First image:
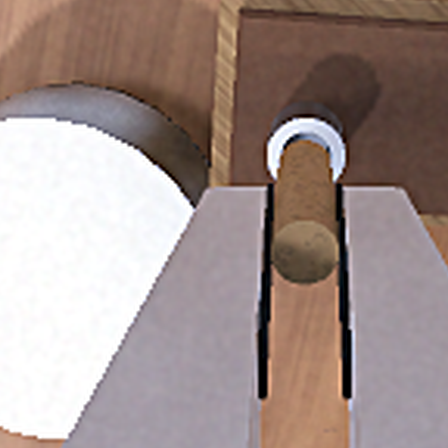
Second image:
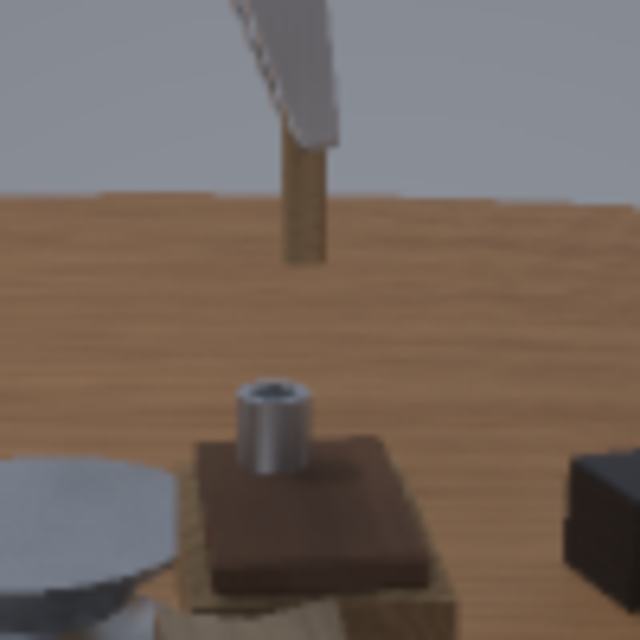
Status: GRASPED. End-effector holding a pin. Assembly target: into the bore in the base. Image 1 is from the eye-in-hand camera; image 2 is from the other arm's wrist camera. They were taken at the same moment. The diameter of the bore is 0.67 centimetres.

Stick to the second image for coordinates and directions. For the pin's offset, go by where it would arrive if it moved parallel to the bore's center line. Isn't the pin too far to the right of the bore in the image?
Yes
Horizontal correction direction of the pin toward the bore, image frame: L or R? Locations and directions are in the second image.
L
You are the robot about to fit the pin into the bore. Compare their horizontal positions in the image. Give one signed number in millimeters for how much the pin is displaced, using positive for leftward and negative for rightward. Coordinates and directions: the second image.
-4 mm
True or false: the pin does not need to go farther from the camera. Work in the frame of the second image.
True
